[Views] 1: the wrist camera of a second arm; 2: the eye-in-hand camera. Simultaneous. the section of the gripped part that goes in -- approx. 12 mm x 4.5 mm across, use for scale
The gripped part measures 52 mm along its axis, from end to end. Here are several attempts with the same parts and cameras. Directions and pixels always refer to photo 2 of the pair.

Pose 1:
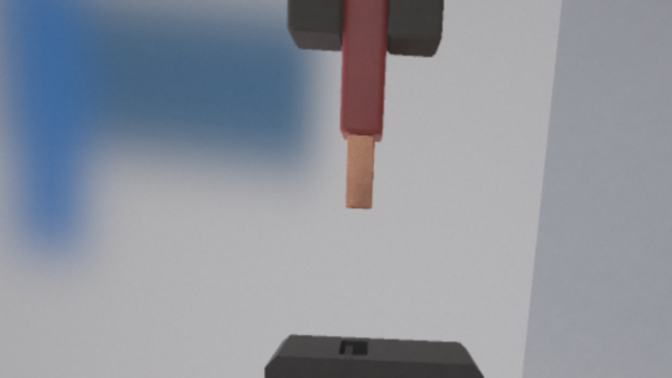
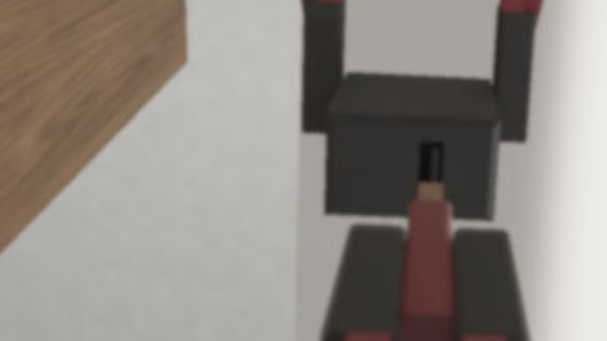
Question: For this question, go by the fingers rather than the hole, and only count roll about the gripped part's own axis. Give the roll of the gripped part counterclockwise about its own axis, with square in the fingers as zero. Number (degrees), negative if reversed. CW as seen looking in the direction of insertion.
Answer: 0.0
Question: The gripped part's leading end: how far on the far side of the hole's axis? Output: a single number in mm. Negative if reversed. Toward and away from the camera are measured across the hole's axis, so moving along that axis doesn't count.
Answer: 0.0
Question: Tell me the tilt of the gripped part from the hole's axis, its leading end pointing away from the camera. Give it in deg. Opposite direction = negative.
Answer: 0.0
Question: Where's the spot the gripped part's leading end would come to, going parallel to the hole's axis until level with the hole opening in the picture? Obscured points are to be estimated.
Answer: [430, 170]

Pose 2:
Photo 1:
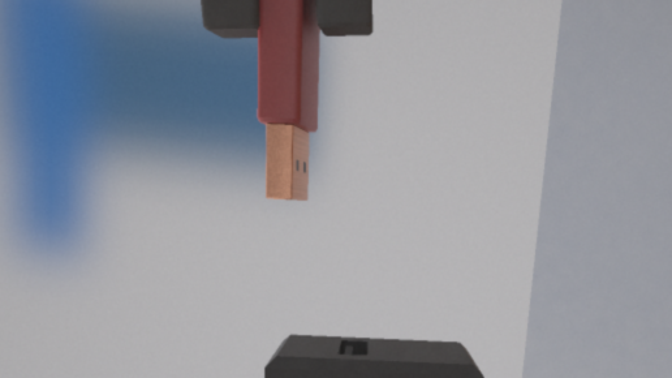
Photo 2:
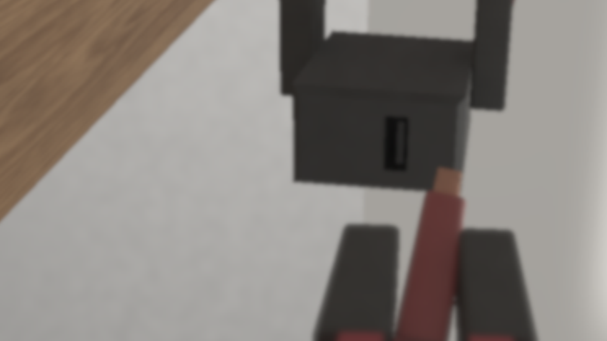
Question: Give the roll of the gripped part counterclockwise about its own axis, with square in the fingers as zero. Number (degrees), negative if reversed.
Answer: -7.0
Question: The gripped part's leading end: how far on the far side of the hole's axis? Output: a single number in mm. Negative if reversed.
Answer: -3.6
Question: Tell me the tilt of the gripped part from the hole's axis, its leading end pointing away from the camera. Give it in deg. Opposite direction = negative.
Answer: 0.0
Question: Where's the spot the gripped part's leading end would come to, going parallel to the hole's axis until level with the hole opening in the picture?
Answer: [453, 142]

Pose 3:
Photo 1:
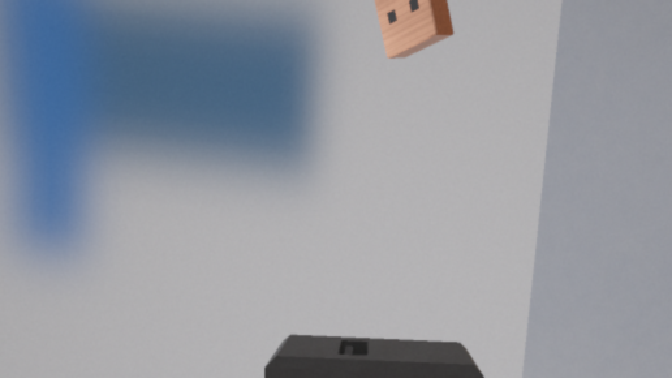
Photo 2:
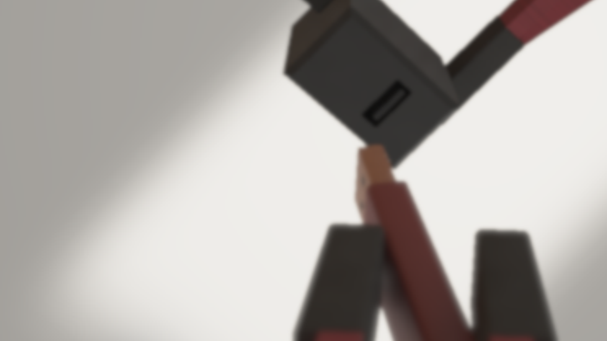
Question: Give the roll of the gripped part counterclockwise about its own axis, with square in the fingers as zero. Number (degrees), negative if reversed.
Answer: -3.0
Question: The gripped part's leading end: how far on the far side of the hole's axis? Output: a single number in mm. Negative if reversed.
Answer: -7.4
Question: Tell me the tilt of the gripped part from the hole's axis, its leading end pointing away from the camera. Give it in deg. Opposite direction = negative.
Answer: -13.0
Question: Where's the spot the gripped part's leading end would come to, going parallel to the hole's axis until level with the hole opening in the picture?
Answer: [360, 77]
